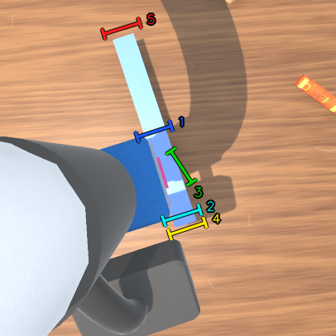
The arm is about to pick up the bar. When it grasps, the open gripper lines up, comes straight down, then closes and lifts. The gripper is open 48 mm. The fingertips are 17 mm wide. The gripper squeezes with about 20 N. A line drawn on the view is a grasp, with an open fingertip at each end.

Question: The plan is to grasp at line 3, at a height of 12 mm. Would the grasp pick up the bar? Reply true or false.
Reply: false
